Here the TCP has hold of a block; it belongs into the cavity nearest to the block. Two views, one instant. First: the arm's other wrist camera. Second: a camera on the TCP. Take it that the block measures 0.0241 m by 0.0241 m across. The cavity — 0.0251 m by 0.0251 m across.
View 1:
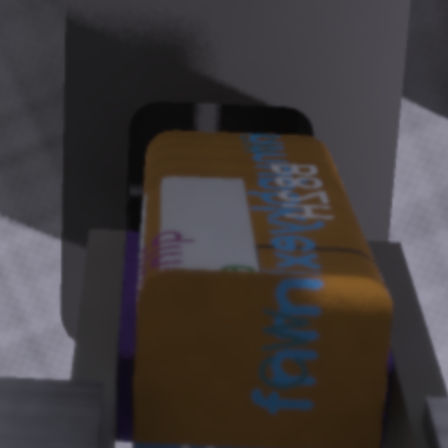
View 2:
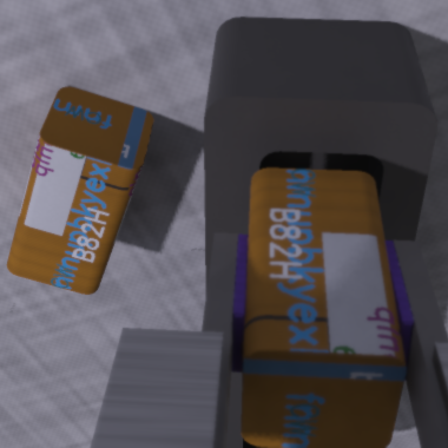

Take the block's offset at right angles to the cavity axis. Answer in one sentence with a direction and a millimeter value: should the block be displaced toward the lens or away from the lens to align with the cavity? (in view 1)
It should be displaced 1.7 mm toward the lens.

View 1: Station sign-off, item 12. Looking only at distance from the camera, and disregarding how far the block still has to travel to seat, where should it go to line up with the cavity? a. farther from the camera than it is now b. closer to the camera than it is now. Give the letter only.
b

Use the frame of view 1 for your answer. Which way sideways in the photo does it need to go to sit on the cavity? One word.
left

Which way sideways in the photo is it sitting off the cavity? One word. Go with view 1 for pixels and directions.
right
